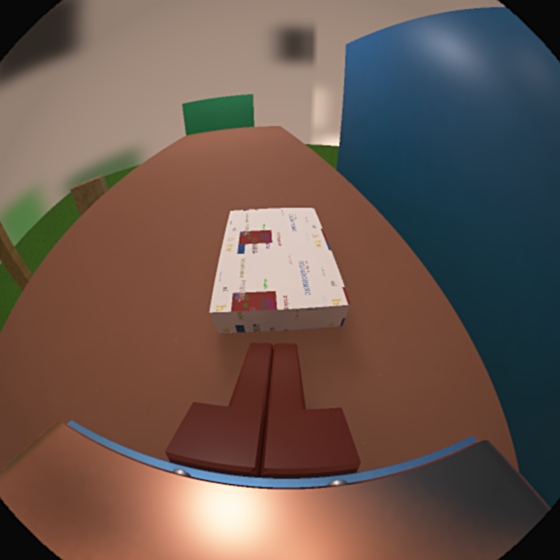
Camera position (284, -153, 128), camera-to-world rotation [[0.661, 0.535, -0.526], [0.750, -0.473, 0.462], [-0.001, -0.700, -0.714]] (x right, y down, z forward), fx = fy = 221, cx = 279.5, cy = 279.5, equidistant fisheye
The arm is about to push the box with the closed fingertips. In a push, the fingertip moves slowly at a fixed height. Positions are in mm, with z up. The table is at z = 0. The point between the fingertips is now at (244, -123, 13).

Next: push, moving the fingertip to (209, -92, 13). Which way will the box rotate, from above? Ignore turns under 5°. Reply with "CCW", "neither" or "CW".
neither

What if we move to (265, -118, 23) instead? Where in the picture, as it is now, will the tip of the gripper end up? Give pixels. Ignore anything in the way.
(308, 373)

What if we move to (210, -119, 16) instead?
(242, 316)
